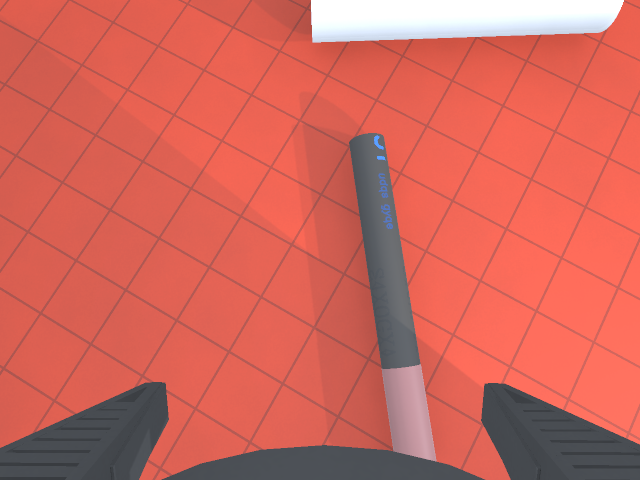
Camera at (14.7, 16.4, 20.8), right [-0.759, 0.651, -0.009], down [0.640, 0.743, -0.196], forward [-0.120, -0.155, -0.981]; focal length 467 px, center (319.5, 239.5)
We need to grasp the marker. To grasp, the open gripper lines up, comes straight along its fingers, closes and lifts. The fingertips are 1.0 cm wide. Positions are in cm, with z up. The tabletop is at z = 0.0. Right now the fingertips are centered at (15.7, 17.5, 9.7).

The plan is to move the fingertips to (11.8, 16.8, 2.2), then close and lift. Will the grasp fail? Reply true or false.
true
